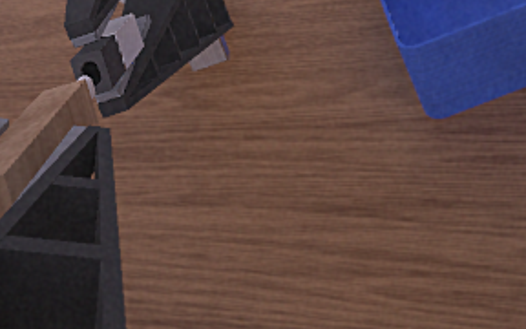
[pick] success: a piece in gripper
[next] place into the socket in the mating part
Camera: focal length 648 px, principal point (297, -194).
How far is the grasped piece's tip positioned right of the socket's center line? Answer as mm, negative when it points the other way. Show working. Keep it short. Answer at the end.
Leading end at (86, 87), socket at (91, 74)
Gap along the axis ≈ 9.6 mm
Pushed straight in, it lands at (103, 67)
Its miss has a component of 12.5 px right
Scale that way ≈ 5.04 px/mm
Offset = 12.5 / 5.04 = 2.5 mm
Final answer: 2.5
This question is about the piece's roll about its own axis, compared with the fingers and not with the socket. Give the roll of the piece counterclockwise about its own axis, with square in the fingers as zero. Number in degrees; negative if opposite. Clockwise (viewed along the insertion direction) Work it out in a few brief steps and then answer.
Across its leading end, its midline runs from (83, 75) to (90, 100)
Square in the fingers, that would run from (87, 75) to (85, 100)
So it's rolled about 22° counterclockwise
Final answer: 22
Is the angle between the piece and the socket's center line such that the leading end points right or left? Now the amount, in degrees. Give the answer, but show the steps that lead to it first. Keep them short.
Leading end at (86, 87)
30 mm back along its center line: (9, 181)
If it were straight, that would be at (9, 181)
The difference has a component of 0.0 px right
At about 7.28 px/mm, that's 0.0 / 7.28 = 0.0 mm
Its tail end leans asin(0.0 / 30) = 0° that way
Final answer: 0°
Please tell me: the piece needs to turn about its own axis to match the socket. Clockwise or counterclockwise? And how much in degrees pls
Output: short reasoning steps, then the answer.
Across its leading end, its midline runs from (83, 75) to (90, 100)
Matched to the socket, that would run from (82, 75) to (90, 99)
So it's rolled about 2° clockwise
Final answer: 2° counterclockwise
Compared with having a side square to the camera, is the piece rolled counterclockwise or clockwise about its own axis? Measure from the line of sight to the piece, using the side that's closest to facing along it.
clockwise
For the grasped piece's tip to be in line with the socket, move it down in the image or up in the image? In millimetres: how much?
1.4 mm down
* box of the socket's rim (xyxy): [81, 62, 100, 86]
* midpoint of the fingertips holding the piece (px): (40, 139)
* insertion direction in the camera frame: [0.02, 0.01, 1.00]
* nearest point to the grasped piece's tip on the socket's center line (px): (73, 95)
